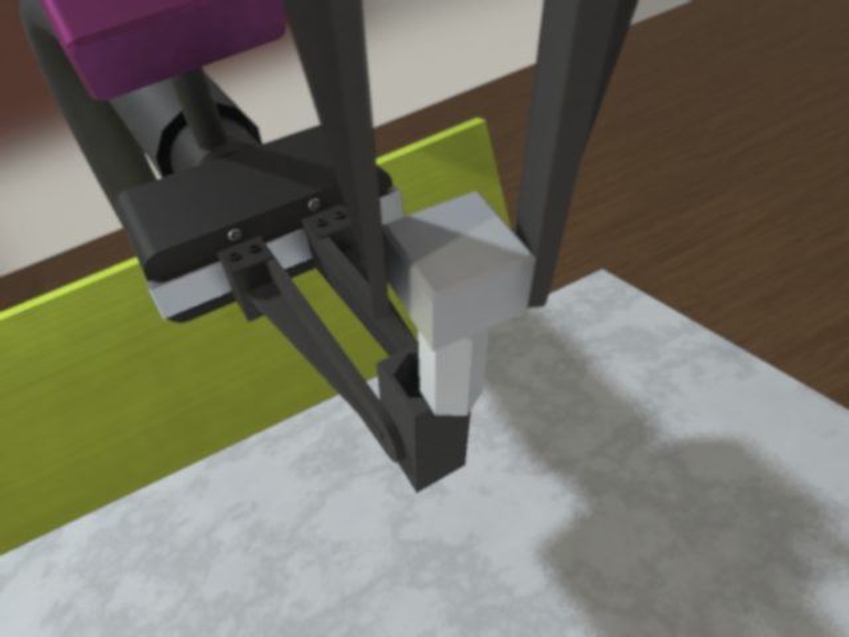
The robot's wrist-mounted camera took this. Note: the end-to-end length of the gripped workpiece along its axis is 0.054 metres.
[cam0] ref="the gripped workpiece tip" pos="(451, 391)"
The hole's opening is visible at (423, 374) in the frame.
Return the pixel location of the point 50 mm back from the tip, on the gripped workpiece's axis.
(456, 252)
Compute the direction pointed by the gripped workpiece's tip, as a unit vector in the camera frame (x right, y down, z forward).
[0.02, 0.63, 0.78]
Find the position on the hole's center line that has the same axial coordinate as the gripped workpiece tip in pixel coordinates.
(423, 373)
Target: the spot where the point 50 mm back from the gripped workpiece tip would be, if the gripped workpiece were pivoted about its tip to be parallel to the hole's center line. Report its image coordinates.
(459, 250)
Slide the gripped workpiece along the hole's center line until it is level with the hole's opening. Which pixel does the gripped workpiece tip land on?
(451, 392)
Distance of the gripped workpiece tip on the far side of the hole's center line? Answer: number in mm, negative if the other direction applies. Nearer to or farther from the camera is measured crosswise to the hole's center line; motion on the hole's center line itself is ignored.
-5
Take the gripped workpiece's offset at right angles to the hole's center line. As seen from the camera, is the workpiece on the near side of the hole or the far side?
near
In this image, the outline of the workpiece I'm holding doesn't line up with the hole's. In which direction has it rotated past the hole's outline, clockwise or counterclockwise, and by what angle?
Clockwise, 4°.
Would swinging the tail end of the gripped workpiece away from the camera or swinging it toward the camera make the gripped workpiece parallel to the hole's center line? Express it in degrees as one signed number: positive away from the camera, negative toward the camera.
1
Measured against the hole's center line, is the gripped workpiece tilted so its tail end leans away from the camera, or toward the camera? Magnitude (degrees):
toward, 1°
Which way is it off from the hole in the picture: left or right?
Right
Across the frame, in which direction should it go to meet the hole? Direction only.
left
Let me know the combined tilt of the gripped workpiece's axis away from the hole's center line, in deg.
1°
